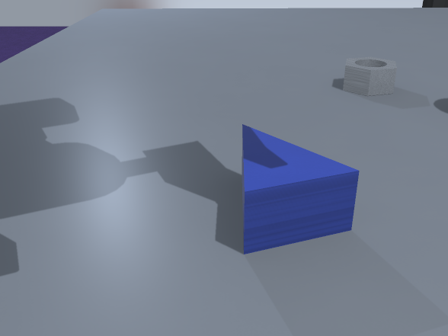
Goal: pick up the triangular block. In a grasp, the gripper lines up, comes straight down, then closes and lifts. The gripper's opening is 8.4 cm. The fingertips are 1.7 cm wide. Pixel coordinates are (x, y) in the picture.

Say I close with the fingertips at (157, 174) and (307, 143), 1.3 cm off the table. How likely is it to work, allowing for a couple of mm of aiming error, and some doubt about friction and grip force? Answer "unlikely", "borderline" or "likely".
likely
